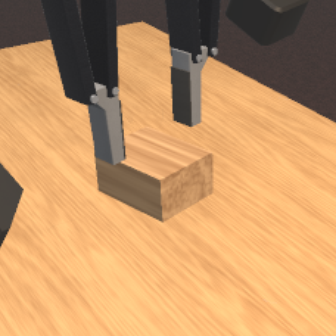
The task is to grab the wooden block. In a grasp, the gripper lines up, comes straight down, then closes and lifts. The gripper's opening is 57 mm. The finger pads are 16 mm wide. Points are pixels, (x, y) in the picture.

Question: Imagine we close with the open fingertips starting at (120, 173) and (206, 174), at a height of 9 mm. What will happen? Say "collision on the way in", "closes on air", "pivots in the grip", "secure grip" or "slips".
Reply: collision on the way in
